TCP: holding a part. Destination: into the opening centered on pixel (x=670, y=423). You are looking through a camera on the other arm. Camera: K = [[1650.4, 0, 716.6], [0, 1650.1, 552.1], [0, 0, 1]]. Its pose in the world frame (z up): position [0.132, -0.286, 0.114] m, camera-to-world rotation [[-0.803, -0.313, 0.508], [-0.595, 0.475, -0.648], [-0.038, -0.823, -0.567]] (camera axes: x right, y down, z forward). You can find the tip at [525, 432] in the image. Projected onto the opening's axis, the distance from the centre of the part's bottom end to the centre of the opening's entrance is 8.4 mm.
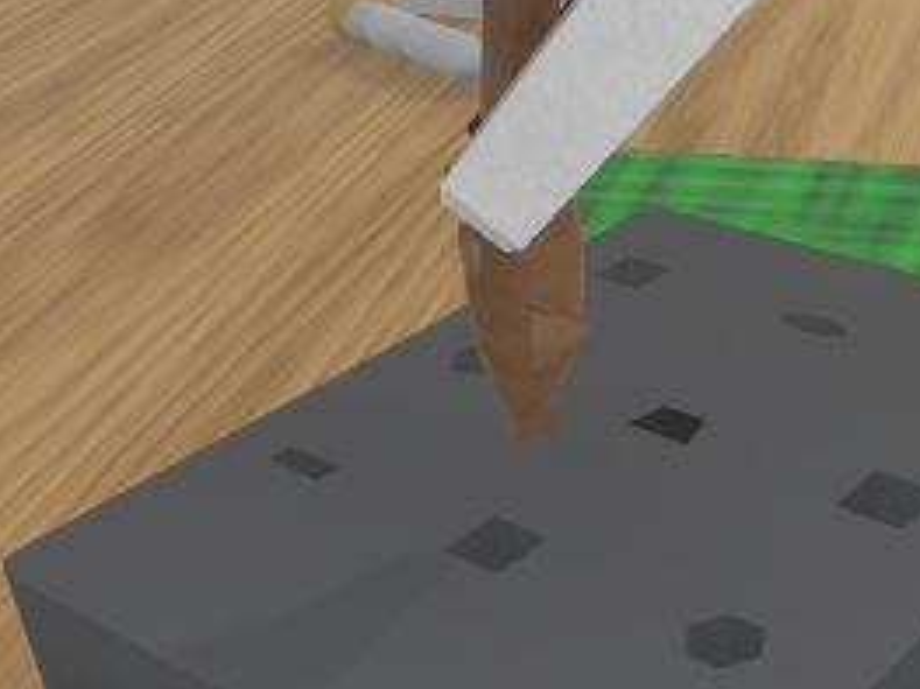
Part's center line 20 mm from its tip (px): [523, 256]
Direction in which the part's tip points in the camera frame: [-0.06, 0.77, 0.63]
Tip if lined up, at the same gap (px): [666, 355]
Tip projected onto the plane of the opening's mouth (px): [534, 503]
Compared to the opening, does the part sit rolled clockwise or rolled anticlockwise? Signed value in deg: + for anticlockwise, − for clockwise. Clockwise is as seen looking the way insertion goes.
-30
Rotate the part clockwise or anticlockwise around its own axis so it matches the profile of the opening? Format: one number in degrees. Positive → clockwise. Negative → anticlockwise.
-30
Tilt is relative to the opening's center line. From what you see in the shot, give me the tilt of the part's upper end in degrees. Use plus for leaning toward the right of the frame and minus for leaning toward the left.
5°
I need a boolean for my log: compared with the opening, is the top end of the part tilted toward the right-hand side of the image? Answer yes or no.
yes
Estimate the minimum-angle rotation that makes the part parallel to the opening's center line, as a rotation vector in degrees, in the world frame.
[0, 7, 0]
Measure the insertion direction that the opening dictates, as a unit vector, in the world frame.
[0.00, 0.00, -1.00]
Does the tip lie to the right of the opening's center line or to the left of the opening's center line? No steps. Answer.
Left
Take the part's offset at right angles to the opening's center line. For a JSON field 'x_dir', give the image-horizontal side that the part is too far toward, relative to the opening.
left
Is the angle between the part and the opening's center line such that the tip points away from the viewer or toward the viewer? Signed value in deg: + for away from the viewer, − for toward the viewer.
5
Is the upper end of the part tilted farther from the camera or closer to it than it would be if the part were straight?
closer
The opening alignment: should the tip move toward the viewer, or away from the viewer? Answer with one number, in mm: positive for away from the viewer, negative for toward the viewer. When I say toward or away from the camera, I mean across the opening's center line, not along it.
14.0
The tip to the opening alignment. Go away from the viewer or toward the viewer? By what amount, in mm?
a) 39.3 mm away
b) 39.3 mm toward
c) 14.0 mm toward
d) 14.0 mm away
d
